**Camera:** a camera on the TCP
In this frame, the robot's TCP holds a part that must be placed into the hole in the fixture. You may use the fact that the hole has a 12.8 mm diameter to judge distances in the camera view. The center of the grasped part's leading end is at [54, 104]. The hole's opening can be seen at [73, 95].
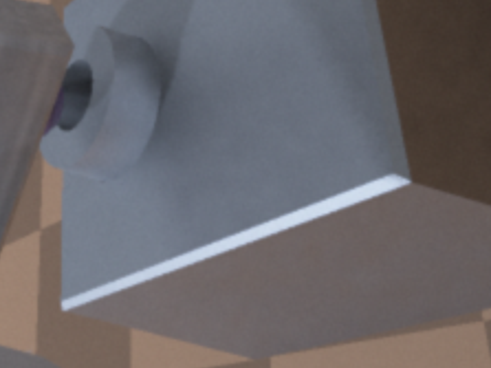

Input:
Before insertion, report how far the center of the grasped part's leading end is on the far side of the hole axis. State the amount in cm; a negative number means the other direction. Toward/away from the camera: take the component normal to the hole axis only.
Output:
-0.47
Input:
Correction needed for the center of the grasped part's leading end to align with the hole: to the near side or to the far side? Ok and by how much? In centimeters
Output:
far side, 0.47 cm
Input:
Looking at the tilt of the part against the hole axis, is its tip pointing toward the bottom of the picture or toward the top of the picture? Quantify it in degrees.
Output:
up, 6.9°
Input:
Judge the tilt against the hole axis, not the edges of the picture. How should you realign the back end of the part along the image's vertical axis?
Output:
Tilt it up
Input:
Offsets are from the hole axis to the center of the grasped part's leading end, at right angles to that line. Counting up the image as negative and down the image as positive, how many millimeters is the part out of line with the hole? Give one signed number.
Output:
+2.5 mm
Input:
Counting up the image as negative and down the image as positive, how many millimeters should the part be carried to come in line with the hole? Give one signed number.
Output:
-2.5 mm
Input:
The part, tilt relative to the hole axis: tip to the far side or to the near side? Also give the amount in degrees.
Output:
near side, 4.5°
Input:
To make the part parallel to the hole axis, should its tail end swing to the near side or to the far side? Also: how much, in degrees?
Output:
near side, 4.5°
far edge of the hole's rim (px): [56, 90]
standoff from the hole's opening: 0.51 cm
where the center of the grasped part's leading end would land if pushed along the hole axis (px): [81, 112]
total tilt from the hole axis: 8.3°
